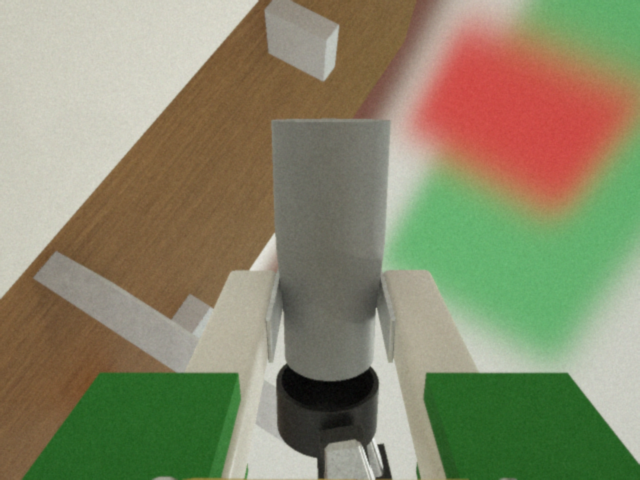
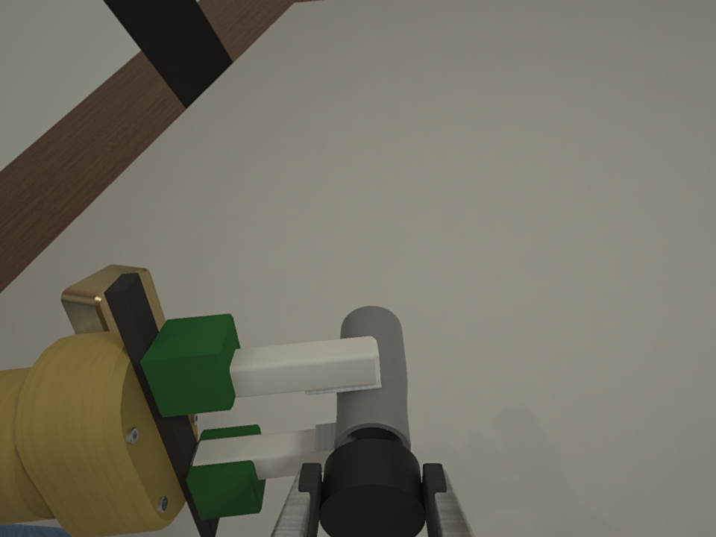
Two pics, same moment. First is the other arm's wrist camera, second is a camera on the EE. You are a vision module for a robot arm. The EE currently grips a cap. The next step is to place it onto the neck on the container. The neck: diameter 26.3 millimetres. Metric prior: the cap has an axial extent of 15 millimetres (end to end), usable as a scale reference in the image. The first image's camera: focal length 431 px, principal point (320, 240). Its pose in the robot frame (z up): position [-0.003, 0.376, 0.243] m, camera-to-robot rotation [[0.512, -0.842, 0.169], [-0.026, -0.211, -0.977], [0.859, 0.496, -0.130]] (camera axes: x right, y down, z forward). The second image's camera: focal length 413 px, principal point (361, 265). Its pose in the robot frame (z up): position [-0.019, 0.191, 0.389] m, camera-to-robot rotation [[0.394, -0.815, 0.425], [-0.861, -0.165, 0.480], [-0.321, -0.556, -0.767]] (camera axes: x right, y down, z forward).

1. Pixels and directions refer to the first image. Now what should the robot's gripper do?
It's lined up and straight, so guide it straight on.
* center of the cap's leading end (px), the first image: (327, 378)
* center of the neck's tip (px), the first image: (329, 355)
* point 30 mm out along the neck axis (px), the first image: (328, 438)
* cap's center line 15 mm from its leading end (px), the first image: (326, 419)
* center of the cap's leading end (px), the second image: (372, 471)
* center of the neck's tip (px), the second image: (372, 449)
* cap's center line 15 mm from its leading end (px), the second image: (372, 517)
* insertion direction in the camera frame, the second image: [0.02, -0.45, 0.89]
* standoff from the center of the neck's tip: 7.7 mm
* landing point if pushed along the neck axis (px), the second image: (371, 450)
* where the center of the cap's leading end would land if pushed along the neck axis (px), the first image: (327, 355)
